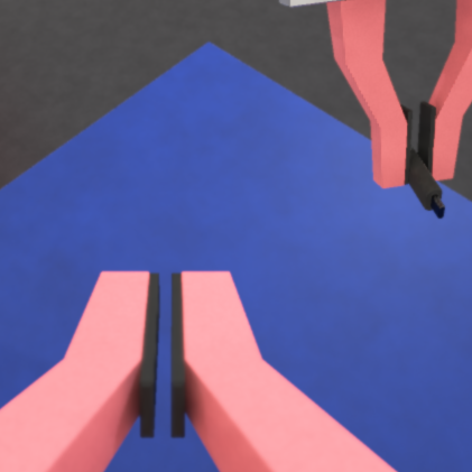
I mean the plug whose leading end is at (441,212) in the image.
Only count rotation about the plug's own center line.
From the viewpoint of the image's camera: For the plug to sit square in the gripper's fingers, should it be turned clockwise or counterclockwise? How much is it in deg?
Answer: 10° clockwise
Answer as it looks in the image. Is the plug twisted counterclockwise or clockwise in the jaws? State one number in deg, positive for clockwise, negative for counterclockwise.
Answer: -10
